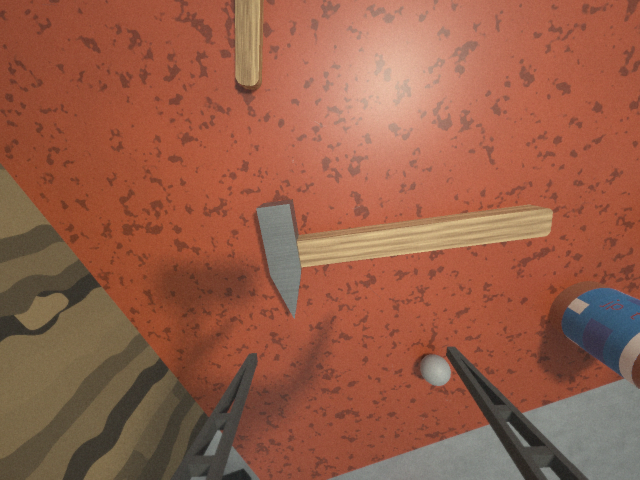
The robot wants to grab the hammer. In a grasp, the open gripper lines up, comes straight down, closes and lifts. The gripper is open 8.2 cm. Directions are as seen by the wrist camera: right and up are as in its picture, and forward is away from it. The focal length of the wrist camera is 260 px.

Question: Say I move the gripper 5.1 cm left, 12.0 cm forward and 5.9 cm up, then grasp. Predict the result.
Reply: It's held firmly, and lifts cleanly.

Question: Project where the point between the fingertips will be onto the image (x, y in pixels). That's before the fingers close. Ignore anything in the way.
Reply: [278, 229]

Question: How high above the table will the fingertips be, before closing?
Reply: 1.7 cm
